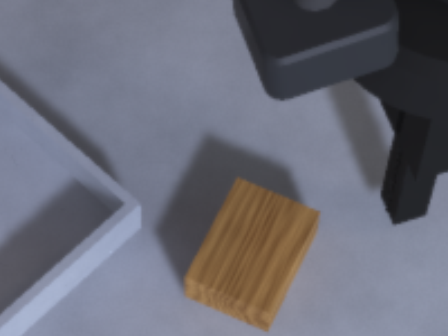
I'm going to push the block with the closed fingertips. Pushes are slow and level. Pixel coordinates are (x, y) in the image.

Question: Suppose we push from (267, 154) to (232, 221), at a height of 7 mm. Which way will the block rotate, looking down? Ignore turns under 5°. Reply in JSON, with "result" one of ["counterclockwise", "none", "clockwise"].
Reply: {"result": "counterclockwise"}
